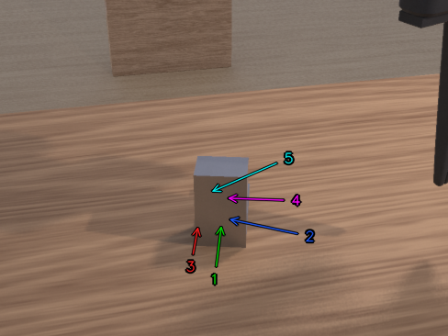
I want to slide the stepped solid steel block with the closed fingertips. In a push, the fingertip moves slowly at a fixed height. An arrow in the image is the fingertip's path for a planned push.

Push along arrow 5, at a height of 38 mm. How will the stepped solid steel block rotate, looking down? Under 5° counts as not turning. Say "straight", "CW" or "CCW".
CW
